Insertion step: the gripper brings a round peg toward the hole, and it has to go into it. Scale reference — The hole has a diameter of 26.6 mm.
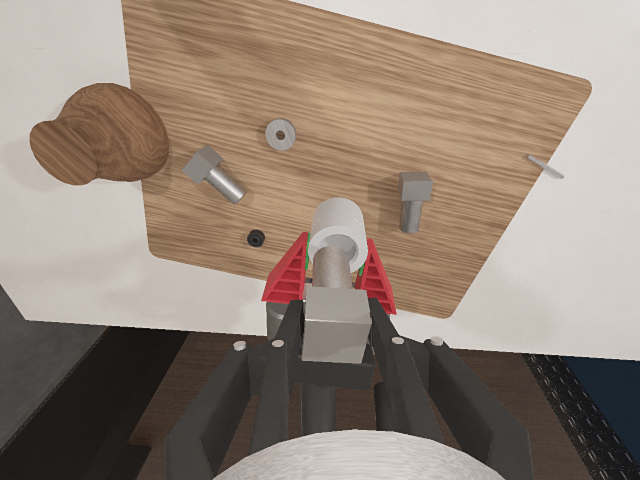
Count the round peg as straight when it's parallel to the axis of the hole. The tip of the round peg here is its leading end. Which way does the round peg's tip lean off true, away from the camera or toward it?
Toward
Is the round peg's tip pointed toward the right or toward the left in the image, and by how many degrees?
Toward the left, 3°
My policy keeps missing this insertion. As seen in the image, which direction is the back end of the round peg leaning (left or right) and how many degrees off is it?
Right, 3 degrees
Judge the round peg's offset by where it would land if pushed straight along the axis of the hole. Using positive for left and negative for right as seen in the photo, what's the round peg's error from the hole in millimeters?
+5 mm
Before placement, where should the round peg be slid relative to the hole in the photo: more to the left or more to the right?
It should be slid more to the right.
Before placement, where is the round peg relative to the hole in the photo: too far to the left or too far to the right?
It's too far to the left.
